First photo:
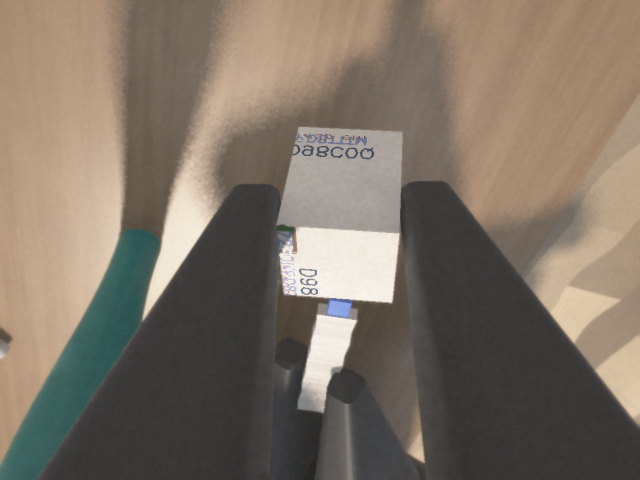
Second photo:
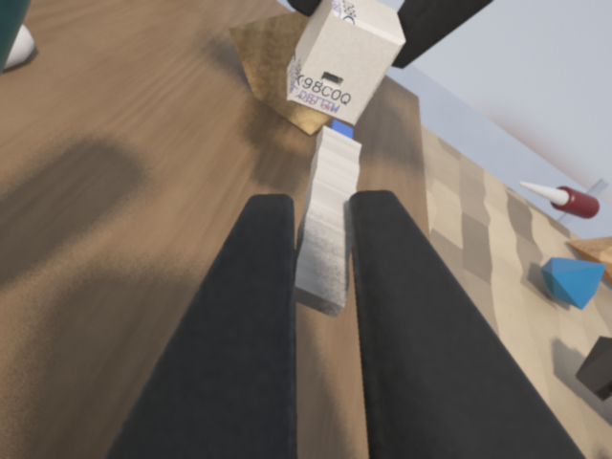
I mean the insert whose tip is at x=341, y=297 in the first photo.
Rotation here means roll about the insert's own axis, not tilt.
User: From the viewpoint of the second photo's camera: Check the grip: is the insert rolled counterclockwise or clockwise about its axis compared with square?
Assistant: Clockwise
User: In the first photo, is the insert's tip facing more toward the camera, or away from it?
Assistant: Toward
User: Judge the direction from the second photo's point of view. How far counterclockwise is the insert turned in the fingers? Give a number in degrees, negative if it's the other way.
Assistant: -28
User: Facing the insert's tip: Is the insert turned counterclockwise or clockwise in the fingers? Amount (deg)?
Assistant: Counterclockwise, 28 degrees
